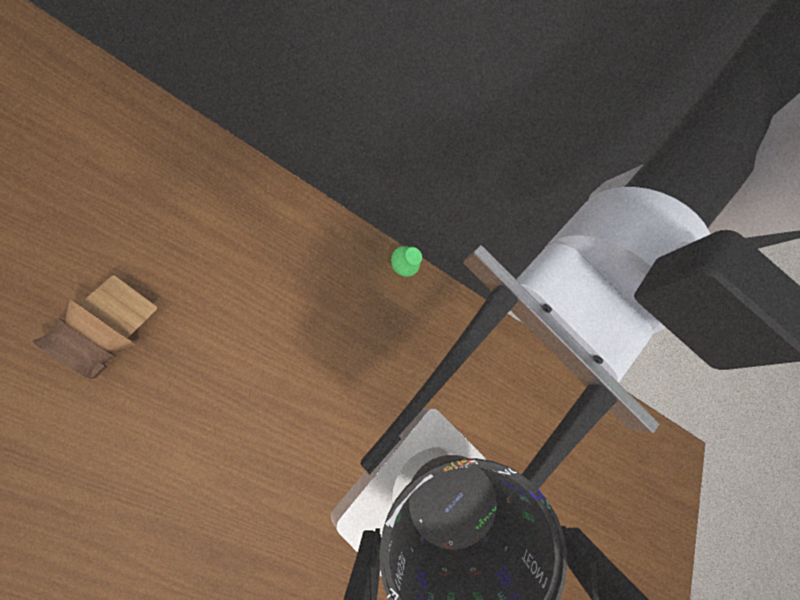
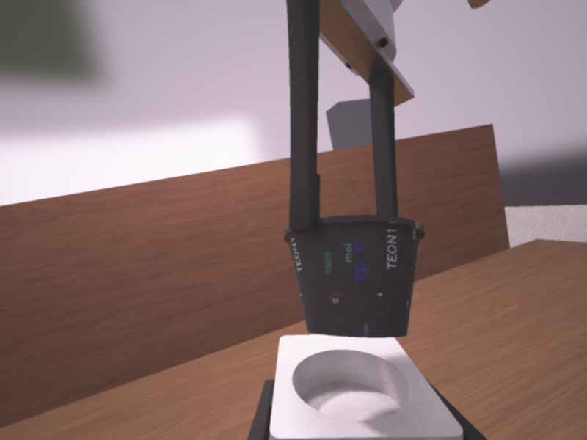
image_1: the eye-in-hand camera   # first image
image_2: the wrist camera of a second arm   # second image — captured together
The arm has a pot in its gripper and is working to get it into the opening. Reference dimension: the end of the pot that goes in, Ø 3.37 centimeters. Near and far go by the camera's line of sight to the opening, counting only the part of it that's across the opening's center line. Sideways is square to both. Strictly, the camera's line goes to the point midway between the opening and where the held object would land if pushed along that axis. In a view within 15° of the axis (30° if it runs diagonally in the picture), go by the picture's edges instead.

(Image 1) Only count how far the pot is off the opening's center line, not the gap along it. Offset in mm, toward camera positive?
2.6 mm
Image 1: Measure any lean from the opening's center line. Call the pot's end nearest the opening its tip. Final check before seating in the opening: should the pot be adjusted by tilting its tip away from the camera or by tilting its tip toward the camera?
It should be adjusted by tilting its tip 9° toward the camera.
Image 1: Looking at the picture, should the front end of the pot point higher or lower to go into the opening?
lower
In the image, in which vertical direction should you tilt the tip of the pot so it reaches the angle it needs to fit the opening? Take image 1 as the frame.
Down
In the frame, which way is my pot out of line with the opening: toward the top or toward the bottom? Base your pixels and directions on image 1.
top
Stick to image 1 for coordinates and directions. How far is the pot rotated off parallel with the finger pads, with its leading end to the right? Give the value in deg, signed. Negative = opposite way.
-3
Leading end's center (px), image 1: [452, 502]
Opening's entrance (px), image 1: [439, 500]
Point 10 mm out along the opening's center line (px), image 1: [449, 504]
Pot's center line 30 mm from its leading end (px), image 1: [469, 546]
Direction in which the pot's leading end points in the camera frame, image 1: [0.00, 0.09, 1.00]
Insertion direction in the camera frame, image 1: [-0.27, 0.29, 0.92]
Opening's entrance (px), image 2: [348, 377]
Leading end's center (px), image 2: [355, 332]
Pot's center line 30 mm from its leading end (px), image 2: [351, 248]
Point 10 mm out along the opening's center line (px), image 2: [347, 350]
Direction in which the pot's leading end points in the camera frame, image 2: [-0.02, 0.96, -0.28]
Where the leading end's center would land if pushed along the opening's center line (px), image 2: [356, 378]
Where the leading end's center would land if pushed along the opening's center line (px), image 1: [435, 494]
